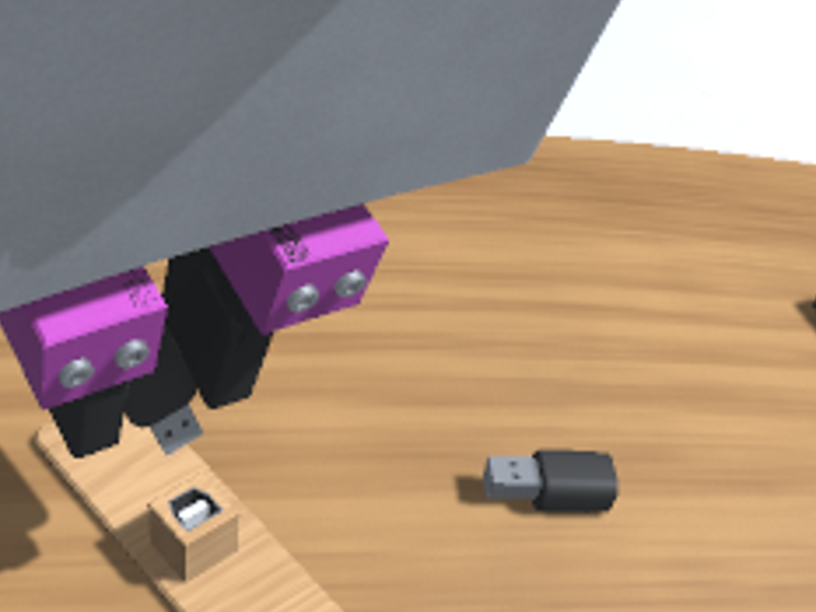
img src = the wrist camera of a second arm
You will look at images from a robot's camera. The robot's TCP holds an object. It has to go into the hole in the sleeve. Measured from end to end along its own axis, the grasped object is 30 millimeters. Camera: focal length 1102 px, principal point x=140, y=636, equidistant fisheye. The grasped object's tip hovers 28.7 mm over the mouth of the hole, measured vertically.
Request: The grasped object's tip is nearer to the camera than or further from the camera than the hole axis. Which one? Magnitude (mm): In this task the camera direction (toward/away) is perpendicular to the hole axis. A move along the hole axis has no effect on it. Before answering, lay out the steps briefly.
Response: Tip at x=177, y=433, hole at x=193, y=507
Gap along the axis ≈ 28.7 mm
Pushed straight in, it lands at x=179, y=522
Its miss has a component of 14.6 px nearer to the camera
Scale that way ≈ 3.88 px/mm
Offset = 14.6 / 3.88 = 3.8 mm
Final answer: Nearer, 3.8 mm

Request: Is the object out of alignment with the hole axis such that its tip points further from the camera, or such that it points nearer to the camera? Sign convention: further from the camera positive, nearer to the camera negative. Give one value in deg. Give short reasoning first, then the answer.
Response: Tip at x=177, y=433
10 mm back along its center line: x=161, y=402
If it were straight, that would be at x=176, y=397
The difference has a component of 3.4 px nearer to the camera
At about 4.12 px/mm, that's 3.4 / 4.12 = 0.8 mm
Its rear end leans asin(0.8 / 10) = 5° that way, so its tip points further from the camera
Final answer: 5

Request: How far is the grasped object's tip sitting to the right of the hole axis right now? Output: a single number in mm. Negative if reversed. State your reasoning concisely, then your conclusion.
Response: Tip at x=177, y=433, hole at x=193, y=507
Gap along the axis ≈ 28.7 mm
Pushed straight in, it lands at x=179, y=522
Its miss has a component of 13.8 px to the left
Scale that way ≈ 4.81 px/mm
Offset = 13.8 / 4.81 = 2.9 mm
Final answer: -2.9

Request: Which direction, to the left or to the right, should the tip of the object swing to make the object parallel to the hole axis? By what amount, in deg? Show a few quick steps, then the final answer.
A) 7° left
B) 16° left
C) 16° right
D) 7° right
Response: Tip at x=177, y=433
10 mm back along its center line: x=161, y=402
If it were straight, that would be at x=176, y=397
The difference has a component of 15.2 px to the left
At about 5.6 px/mm, that's 15.2 / 5.6 = 2.7 mm
Its rear end leans asin(2.7 / 10) = 16° that way, so its tip points to the right
Final answer: B
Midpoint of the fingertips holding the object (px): x=138, y=377
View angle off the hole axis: 36°
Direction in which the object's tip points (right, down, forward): [0.32, 0.40, 0.86]
